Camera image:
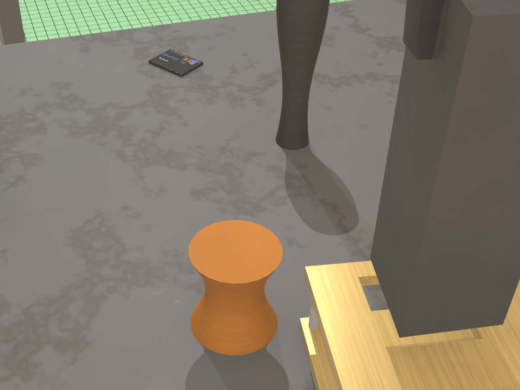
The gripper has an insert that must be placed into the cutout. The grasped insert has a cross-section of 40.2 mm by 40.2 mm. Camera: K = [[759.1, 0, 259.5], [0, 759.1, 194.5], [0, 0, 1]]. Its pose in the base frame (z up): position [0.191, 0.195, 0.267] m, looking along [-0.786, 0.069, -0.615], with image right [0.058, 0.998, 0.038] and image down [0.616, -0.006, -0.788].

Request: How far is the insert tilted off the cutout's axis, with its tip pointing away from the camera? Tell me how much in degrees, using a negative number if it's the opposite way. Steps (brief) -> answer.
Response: If it were straight, the insert would be seen about 47° from end-on
It's seen about 42° from end-on
Its back end leans 47 - 42 = 5° towards the camera, so its tip points away from the camera
=> 5

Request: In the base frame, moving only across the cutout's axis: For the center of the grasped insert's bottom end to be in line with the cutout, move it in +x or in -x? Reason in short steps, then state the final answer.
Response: Move right ≈ -4.4 mm, along [0.38, 0.92, 0.00]
Move away from the camera ≈ 8.5 mm, along [-0.92, 0.38, 0.00]
x: -4.4 × 0.38 + 8.5 × -0.92 = -9.5 mm
=> -x

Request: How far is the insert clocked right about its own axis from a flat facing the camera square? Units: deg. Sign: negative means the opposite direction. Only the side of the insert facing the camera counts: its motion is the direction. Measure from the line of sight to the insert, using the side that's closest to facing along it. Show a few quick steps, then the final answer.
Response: Across its tip, its midline runs from (384, 295) to (482, 284)
Square to the camera, that would run from (383, 275) to (485, 304)
So it's rolled about 30° right
=> 30

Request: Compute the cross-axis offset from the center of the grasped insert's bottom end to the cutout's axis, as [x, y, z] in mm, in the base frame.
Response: [-9.6, -0.8, 0.0]

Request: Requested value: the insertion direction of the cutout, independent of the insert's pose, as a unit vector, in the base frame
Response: [0.00, 0.00, -1.00]

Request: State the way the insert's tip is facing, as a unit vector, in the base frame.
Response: [-0.08, 0.03, -1.00]

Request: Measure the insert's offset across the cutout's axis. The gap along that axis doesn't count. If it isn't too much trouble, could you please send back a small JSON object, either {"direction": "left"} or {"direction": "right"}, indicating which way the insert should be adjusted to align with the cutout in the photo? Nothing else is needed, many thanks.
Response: {"direction": "left"}

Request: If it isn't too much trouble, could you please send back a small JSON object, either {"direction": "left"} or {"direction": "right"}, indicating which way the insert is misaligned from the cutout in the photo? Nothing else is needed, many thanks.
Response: {"direction": "right"}

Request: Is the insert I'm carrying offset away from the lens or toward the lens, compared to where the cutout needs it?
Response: It's offset toward the lens.

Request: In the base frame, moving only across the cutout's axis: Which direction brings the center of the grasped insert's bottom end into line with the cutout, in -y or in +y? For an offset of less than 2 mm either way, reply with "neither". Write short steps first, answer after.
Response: Move right ≈ -4.4 mm, along [0.38, 0.92, 0.00]
Move away from the camera ≈ 8.5 mm, along [-0.92, 0.38, 0.00]
y: -4.4 × 0.92 + 8.5 × 0.38 = -0.8 mm
=> neither
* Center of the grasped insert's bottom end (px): (433, 289)
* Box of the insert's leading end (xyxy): [370, 247, 502, 337]
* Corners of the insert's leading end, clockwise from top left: (370, 257), (464, 247), (502, 324), (399, 337)
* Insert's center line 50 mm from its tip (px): (458, 195)
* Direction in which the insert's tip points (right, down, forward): [-0.02, 0.74, 0.68]
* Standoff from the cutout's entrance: 19.4 mm
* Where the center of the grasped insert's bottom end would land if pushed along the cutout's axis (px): (425, 323)
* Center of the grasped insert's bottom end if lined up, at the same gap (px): (426, 272)
